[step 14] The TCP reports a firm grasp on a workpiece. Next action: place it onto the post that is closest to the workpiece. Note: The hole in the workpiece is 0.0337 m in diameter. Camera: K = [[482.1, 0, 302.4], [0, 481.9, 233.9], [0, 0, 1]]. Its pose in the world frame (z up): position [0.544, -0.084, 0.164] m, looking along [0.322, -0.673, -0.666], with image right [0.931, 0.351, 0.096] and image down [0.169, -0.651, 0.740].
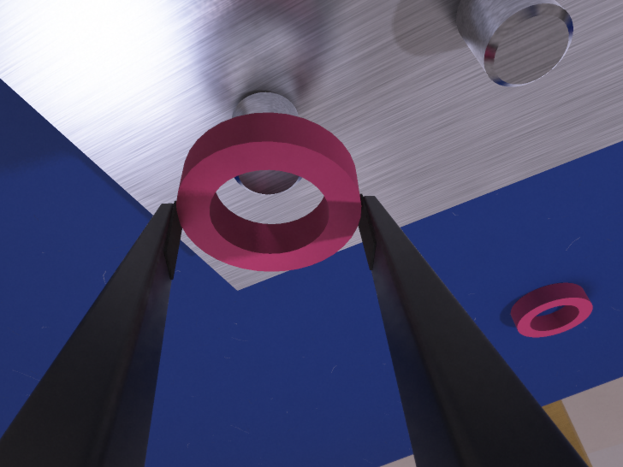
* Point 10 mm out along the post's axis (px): [270, 193]
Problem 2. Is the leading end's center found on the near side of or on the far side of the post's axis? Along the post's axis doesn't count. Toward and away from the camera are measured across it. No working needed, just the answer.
Near side
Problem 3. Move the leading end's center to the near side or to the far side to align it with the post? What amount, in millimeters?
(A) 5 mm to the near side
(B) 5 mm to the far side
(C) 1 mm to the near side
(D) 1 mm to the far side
D
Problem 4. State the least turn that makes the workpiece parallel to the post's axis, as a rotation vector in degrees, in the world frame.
[-1, 4, 0]
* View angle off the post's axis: 40 degrees
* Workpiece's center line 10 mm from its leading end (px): [269, 209]
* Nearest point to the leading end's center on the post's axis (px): [270, 189]
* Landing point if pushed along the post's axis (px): [269, 168]
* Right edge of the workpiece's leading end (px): [356, 183]
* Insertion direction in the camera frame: [-0.10, -0.74, 0.67]
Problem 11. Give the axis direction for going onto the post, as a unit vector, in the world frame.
[0.00, 0.00, -1.00]
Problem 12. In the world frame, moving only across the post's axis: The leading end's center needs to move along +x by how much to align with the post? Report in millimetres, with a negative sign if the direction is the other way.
0
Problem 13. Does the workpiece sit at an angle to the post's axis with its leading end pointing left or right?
Right
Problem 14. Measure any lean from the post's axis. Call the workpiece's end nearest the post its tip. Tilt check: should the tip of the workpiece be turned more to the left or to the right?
left
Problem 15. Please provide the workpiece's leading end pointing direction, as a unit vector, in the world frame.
[0.07, 0.03, -1.00]
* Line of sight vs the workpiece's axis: 42 degrees
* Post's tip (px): [269, 171]
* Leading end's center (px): [270, 185]
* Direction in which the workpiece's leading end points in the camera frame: [-0.02, -0.74, 0.67]
